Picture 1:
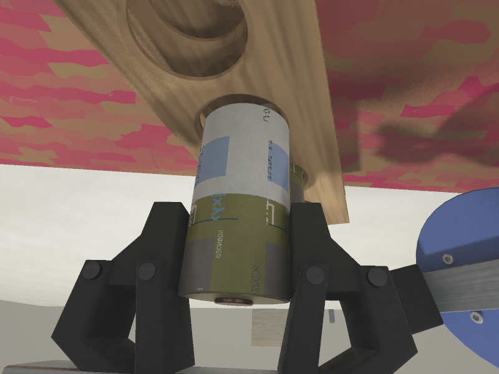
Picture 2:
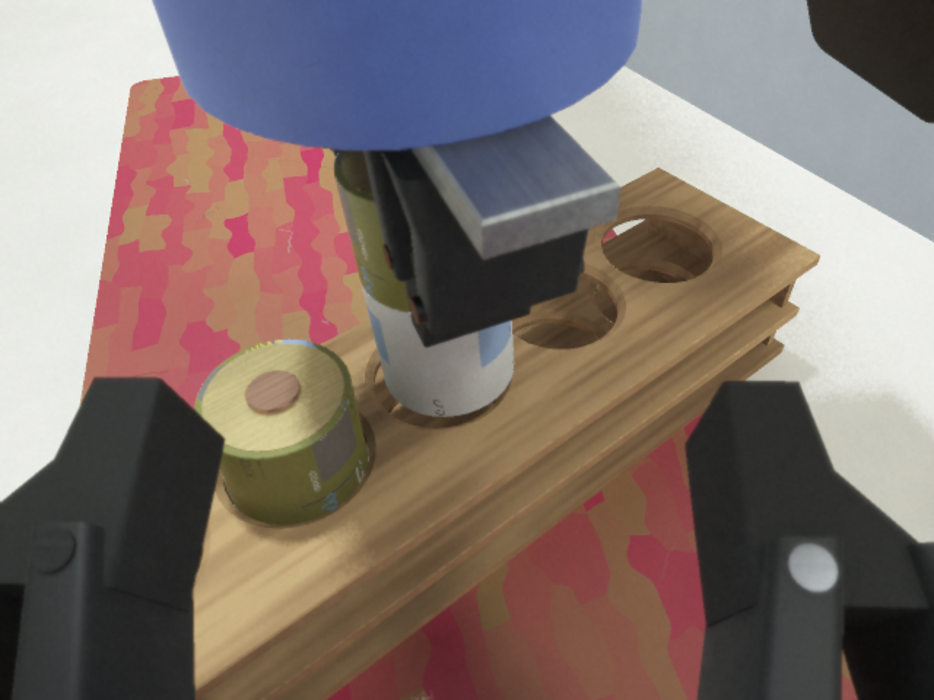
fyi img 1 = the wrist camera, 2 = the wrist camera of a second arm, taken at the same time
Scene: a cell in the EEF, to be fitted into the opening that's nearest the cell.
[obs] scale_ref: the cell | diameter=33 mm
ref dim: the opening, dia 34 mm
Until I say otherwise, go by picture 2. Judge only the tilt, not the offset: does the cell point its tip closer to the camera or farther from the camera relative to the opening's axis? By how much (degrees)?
0°
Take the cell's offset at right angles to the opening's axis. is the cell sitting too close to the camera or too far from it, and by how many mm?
too close to the camera, 1.4 mm
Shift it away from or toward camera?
Away
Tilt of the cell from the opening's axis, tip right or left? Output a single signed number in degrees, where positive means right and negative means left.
3
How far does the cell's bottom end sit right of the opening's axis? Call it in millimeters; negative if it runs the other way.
2.8
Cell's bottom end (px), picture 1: (246, 132)
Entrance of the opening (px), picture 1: (241, 130)
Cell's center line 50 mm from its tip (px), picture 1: (236, 262)
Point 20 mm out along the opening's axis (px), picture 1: (239, 172)
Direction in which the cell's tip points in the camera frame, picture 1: [0.05, -0.90, 0.44]
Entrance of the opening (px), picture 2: (438, 371)
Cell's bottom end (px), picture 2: (449, 366)
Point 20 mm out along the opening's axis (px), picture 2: (433, 315)
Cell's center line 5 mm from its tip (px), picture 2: (447, 353)
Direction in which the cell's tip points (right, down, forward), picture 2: [0.08, 0.70, 0.71]
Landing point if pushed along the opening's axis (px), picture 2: (449, 374)
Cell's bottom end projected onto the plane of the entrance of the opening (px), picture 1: (246, 126)
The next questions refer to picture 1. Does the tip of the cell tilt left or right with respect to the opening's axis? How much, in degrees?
Right, 1°
